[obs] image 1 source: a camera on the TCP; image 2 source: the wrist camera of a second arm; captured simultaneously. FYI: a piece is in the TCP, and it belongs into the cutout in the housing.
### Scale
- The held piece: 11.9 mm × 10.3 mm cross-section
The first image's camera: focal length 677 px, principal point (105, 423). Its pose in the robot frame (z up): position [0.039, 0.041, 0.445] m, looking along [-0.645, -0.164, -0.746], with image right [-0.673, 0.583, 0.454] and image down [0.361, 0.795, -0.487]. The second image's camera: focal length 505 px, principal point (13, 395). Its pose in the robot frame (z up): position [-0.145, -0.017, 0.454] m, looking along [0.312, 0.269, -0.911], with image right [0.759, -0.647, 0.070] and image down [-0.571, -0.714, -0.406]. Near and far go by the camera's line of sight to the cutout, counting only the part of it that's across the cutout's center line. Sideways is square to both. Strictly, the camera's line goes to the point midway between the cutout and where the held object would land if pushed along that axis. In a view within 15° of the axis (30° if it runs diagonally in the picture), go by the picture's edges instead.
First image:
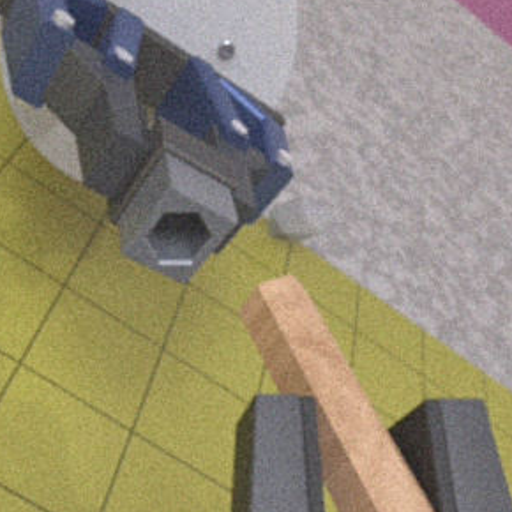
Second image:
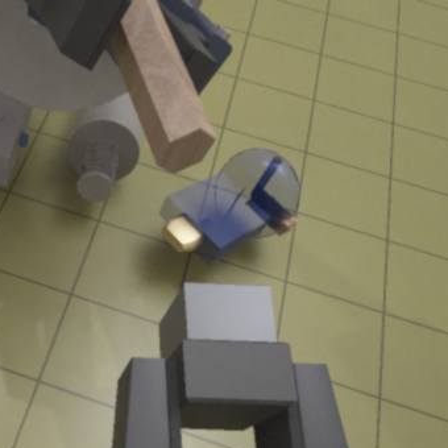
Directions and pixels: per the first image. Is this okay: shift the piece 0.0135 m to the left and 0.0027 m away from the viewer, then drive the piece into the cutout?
Not yet. Swing the piece's back end 10° to the left and 12° toward the viewer, pivoting on its leading end. Twist it 9° clockwise, as seen from its back end. Then make that move, and slide it straight in.
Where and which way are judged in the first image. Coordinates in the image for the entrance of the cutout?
(178, 239)
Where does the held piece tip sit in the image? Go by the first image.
(271, 299)
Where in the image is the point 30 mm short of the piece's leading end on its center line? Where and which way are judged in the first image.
(352, 450)
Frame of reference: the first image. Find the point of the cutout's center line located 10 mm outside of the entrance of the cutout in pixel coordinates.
(184, 270)
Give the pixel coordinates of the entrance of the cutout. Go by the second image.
(209, 304)
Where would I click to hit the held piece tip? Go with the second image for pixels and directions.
(186, 152)
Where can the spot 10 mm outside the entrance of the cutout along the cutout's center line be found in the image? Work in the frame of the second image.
(205, 262)
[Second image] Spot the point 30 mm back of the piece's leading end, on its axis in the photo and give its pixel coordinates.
(140, 42)
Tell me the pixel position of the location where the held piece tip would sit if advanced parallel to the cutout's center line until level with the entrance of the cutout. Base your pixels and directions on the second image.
(195, 273)
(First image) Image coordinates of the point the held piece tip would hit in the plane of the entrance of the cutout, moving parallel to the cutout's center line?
(243, 208)
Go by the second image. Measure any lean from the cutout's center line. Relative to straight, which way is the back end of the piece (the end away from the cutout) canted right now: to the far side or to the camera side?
Camera side
